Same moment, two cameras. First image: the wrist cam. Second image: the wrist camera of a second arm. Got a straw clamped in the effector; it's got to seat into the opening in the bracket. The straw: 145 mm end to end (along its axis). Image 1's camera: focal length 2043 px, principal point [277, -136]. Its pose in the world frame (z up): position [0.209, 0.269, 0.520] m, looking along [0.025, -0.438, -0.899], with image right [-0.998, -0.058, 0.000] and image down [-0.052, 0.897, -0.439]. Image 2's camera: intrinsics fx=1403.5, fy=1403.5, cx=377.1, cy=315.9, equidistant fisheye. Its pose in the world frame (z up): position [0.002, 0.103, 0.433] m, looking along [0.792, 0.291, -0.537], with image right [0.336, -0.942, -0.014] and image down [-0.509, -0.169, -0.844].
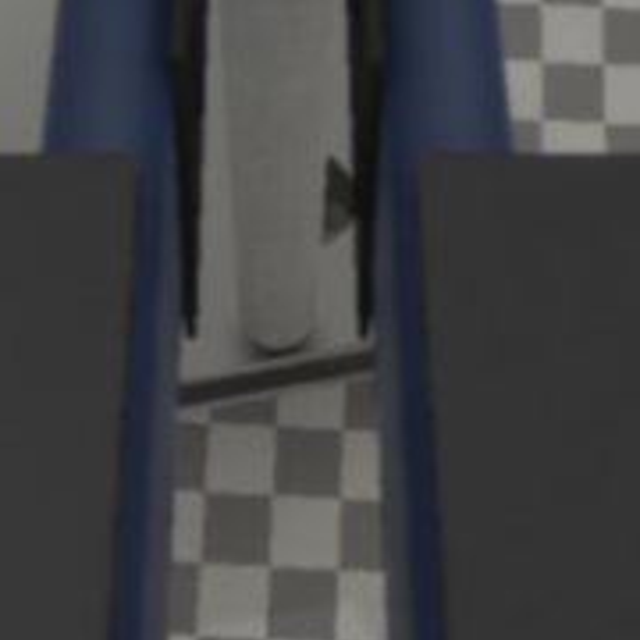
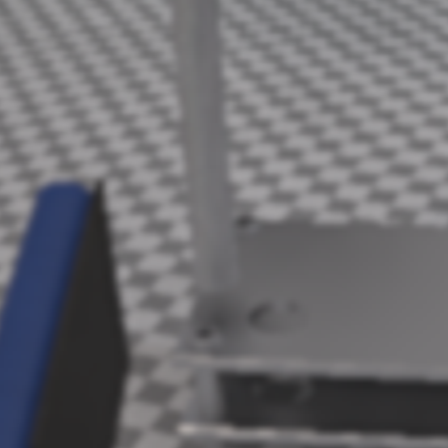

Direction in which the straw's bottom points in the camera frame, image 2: [0.01, 0.84, 0.54]
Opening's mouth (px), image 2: [278, 317]
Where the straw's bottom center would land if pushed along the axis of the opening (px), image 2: [217, 298]
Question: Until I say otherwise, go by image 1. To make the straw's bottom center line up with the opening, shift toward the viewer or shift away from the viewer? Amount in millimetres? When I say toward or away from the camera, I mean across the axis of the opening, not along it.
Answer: 14.1 mm away
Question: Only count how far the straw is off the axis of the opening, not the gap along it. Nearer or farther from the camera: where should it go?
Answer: farther
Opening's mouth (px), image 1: [305, 198]
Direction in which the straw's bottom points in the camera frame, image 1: [0.00, 0.44, 0.90]
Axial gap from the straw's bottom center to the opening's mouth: 4.1 mm
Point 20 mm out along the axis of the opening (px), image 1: [308, 144]
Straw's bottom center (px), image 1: [277, 309]
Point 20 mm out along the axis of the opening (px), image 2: [273, 226]
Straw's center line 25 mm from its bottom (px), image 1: [277, 249]
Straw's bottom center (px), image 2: [216, 280]
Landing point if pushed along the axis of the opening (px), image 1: [277, 318]
